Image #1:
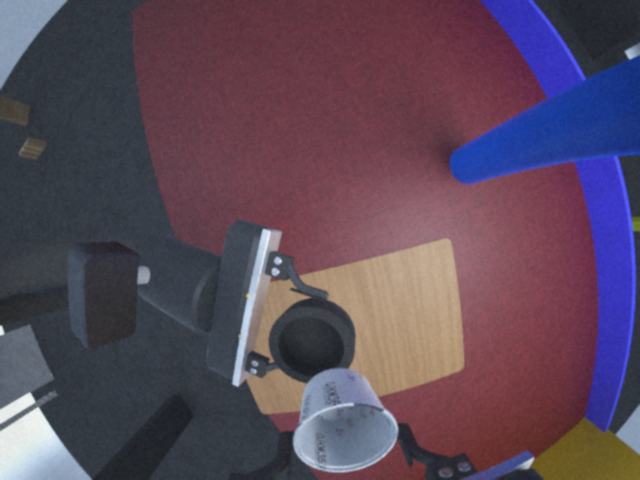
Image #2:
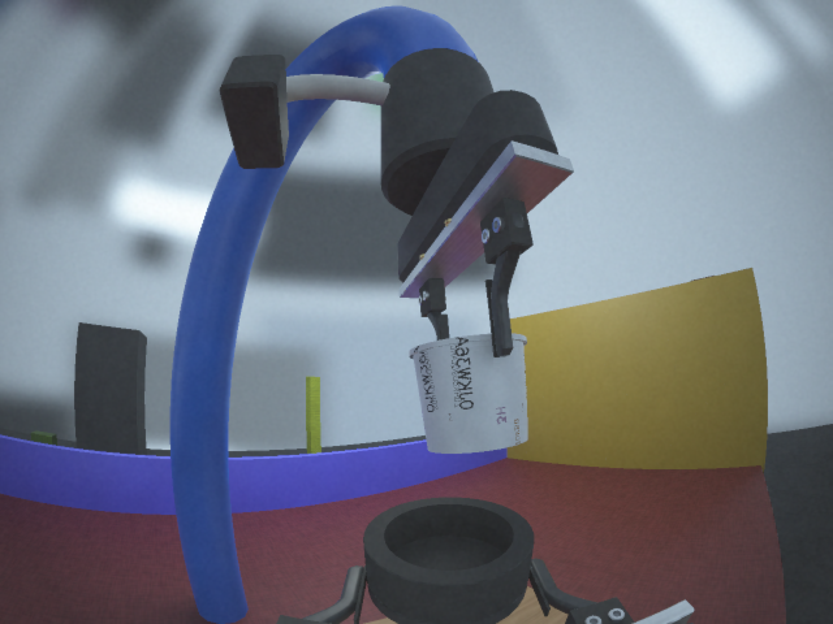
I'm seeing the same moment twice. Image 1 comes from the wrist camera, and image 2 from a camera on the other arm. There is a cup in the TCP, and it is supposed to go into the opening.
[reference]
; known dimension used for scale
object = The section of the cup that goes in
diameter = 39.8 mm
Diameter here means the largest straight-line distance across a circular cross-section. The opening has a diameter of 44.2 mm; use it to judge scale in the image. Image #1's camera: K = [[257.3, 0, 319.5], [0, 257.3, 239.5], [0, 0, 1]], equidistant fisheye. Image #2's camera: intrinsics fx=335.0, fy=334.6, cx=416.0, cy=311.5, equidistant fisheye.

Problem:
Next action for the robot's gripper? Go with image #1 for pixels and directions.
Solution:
Swing the cup's rear end 11° left and 4° away from the camera, pivoting on its leading end. Move the cup 24.5 mm left and 14.3 mm towards the camera. Then slide it straight in.
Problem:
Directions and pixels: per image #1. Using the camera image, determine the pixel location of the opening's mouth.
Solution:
(310, 348)
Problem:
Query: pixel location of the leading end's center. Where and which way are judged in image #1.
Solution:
(337, 396)
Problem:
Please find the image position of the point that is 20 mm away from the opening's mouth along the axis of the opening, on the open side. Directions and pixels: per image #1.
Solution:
(303, 362)
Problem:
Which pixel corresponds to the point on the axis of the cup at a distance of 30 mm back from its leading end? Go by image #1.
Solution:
(344, 429)
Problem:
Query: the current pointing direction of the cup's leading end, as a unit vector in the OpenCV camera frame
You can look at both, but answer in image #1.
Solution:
[-0.05, -0.01, 1.00]
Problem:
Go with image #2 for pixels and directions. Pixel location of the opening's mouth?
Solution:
(449, 532)
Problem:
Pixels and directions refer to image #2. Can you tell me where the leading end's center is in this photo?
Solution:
(478, 444)
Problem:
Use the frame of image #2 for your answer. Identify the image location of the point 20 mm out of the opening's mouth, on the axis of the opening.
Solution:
(450, 482)
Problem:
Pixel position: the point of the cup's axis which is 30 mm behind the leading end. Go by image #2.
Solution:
(470, 370)
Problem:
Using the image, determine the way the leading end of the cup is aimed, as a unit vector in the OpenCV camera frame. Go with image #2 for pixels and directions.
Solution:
[0.08, 0.96, -0.28]
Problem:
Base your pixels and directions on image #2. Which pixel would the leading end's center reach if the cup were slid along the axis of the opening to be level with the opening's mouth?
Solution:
(476, 499)
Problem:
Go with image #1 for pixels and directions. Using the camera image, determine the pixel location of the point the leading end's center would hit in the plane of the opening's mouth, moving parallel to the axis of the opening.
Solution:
(340, 375)
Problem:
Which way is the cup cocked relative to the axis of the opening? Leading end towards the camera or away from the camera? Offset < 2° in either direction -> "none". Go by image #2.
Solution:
towards
